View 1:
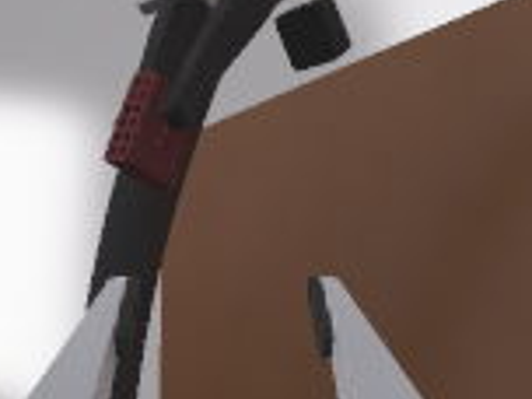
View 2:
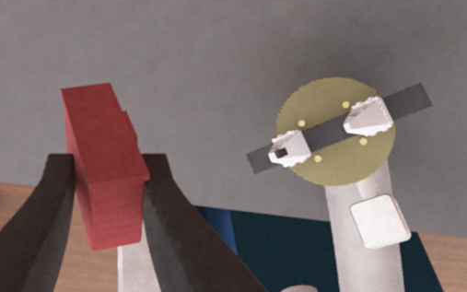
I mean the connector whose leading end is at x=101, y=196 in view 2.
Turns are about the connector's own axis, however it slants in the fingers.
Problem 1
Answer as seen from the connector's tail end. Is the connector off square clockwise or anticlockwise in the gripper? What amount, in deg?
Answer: 13° anticlockwise

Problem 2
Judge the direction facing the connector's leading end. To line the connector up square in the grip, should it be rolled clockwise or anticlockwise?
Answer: Anticlockwise

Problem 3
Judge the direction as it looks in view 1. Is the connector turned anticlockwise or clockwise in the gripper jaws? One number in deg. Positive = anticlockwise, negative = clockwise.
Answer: -13
